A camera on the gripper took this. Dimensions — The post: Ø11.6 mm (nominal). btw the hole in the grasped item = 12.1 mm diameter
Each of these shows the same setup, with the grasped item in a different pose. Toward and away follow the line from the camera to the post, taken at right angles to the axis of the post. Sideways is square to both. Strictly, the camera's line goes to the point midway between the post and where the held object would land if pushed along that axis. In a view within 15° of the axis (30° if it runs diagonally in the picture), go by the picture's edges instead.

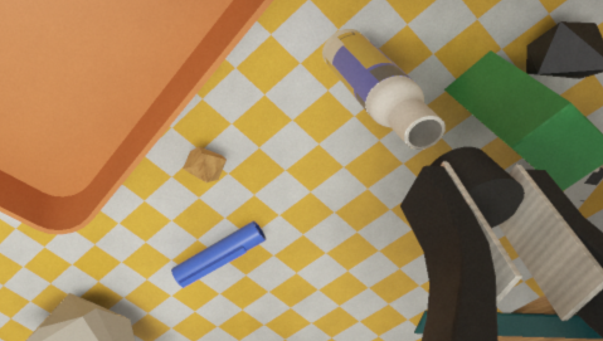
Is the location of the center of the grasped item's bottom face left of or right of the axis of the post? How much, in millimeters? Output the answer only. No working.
Left, 1 mm
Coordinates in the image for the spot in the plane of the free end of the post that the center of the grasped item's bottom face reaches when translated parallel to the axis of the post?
(418, 134)

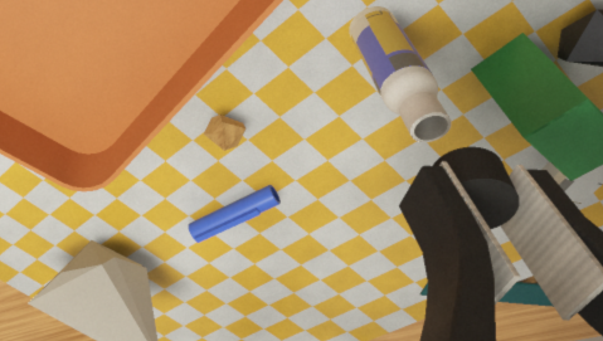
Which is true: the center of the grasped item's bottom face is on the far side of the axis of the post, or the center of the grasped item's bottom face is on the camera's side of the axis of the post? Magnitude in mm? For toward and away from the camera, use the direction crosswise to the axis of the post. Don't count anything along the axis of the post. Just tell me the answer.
Camera's side, 6 mm
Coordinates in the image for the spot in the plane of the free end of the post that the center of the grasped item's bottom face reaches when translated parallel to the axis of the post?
(428, 112)

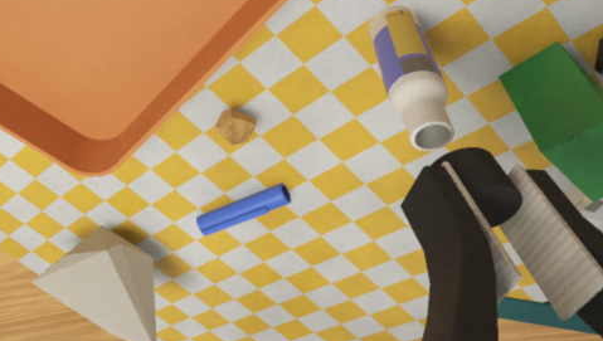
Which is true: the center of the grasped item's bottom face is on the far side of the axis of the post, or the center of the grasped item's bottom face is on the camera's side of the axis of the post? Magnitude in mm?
Camera's side, 4 mm
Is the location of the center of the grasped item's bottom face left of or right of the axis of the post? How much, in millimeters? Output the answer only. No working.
Right, 3 mm
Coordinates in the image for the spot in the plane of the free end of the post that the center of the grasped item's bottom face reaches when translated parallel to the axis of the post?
(439, 123)

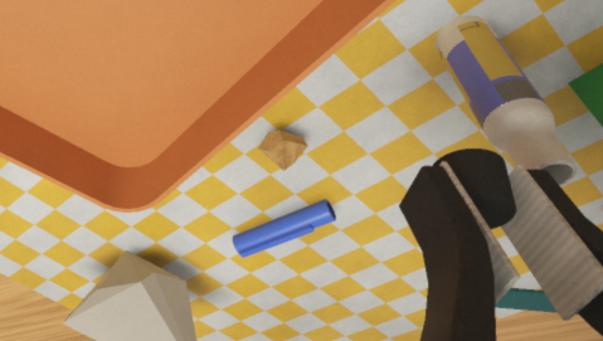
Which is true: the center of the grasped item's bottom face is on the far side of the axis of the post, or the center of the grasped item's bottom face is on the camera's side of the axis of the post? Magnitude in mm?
Camera's side, 19 mm
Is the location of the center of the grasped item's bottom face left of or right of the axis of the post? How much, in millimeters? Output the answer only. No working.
Left, 16 mm
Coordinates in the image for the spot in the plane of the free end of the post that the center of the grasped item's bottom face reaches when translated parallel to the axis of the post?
(463, 161)

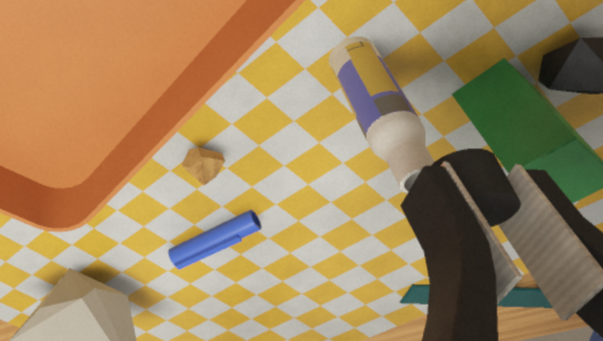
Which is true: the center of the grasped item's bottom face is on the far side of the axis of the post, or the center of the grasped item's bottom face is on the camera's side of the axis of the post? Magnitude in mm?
Camera's side, 11 mm
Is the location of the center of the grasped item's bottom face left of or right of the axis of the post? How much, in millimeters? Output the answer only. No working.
Right, 10 mm
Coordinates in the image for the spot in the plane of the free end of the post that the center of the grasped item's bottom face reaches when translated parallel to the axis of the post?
(443, 143)

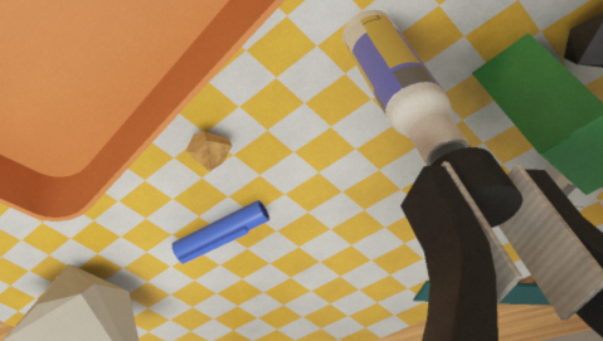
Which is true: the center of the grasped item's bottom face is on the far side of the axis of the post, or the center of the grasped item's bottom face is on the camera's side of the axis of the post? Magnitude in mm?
0 mm
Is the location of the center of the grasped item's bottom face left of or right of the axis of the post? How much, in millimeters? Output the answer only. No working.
0 mm
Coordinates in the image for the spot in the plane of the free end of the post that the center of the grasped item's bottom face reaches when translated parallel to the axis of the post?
(448, 155)
